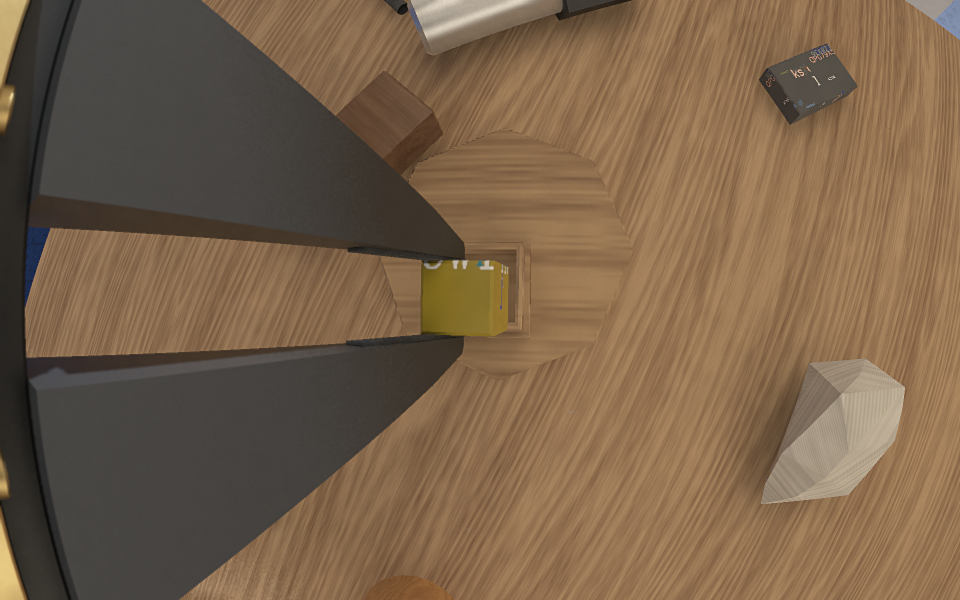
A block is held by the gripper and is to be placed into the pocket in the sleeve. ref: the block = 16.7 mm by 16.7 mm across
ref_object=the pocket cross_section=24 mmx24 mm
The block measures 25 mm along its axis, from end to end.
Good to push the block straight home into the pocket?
Not yet. Swing the block's top 3° right and 6° up in the image, pivoting on its tip. Move the block 0.33 cm left and 0.75 cm up in the image. Then push it straight in.
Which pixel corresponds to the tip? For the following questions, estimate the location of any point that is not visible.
[477, 298]
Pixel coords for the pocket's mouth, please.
[478, 284]
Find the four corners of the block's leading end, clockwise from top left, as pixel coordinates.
[450, 269], [506, 270], [505, 327], [450, 325]
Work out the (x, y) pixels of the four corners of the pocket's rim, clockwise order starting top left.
[444, 248], [516, 248], [514, 322], [440, 320]
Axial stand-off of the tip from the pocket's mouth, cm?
Unclear from nearly end-on: about 2.00 to 3.70 cm. A look from the side would settle it.
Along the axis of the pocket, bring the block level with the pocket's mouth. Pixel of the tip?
[488, 307]
